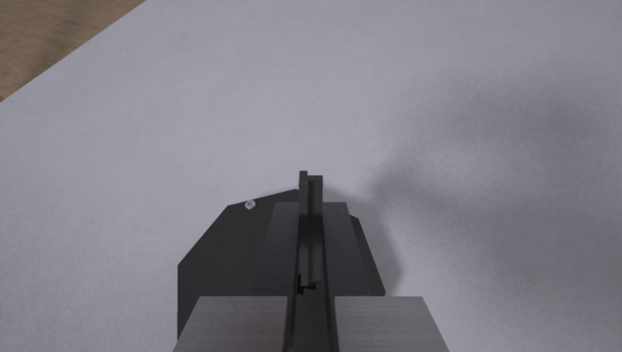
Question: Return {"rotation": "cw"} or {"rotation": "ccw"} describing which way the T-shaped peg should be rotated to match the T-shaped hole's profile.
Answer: {"rotation": "cw"}
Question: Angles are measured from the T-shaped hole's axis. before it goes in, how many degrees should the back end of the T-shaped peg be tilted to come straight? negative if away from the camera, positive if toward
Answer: +19°
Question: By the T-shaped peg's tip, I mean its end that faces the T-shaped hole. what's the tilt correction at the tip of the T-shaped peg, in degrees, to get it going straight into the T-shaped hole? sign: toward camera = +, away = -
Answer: -19°
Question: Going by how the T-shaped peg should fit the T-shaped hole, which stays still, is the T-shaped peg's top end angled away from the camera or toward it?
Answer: The top end is angled 19 degrees away from the camera.
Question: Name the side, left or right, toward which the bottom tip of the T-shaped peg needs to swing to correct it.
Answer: right
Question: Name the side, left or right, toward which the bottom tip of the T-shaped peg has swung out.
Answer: left
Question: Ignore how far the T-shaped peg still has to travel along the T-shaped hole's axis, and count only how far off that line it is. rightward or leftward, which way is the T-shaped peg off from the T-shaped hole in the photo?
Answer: rightward
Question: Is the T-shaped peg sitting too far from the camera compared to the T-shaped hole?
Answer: No
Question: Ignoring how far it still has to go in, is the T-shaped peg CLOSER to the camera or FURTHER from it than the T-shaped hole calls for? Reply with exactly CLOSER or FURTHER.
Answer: CLOSER
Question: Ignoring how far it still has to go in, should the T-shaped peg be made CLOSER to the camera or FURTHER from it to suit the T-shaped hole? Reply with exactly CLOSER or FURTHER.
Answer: FURTHER
